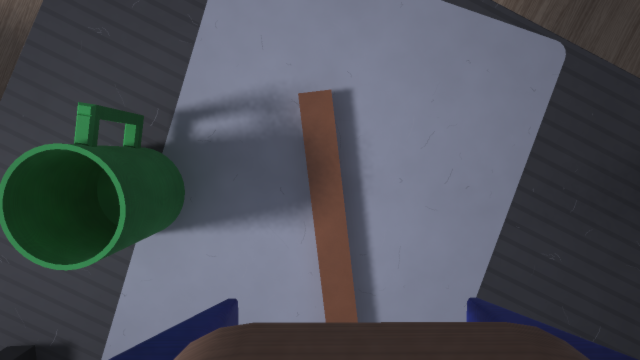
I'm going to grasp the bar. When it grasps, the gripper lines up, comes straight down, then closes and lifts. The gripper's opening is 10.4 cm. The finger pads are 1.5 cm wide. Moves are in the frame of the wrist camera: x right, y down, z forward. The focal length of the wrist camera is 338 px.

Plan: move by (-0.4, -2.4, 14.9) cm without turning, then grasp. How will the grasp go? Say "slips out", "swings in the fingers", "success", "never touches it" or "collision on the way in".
success
